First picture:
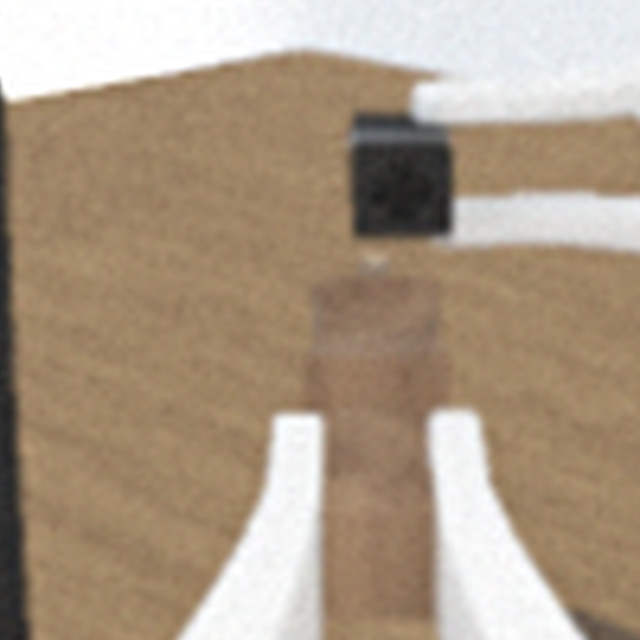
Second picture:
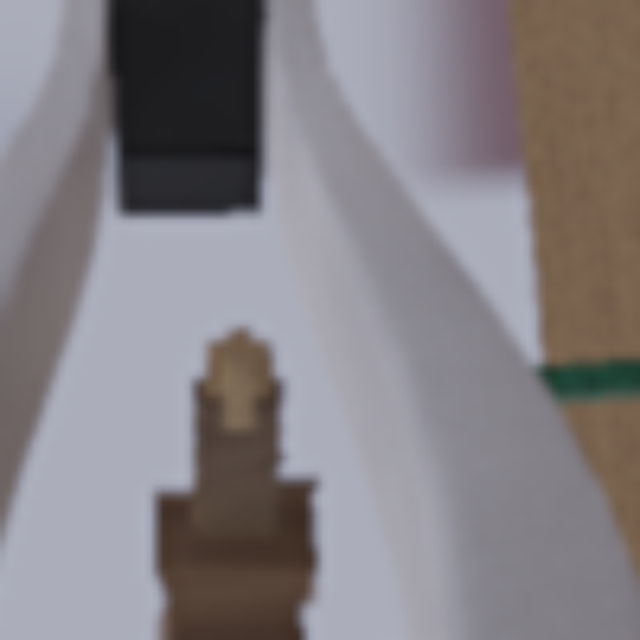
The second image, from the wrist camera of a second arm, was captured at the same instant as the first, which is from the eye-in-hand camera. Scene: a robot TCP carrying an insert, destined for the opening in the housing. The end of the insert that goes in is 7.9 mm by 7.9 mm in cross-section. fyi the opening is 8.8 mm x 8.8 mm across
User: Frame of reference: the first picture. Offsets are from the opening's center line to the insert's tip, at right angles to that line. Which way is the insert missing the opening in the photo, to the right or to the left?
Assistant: It's missing it to the left.
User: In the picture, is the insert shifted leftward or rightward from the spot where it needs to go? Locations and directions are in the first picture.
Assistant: It's shifted leftward.
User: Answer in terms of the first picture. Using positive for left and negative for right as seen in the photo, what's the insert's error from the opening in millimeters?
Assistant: +3.9 mm
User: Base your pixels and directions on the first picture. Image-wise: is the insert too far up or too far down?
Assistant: Too far down
